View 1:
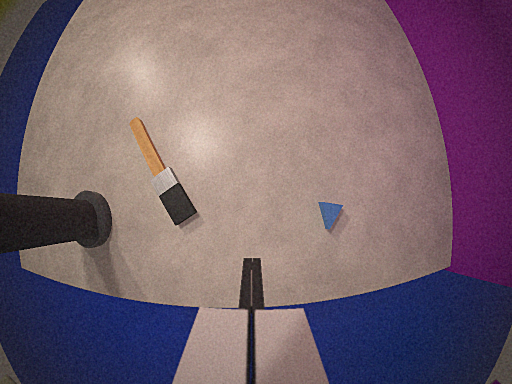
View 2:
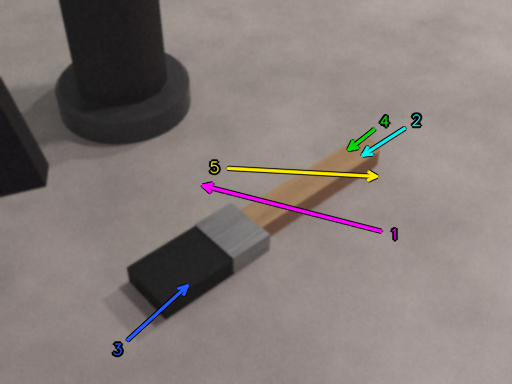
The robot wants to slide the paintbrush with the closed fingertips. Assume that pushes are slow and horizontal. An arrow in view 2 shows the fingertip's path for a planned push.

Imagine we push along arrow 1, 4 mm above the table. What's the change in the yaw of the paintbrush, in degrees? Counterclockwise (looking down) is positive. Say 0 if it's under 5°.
47
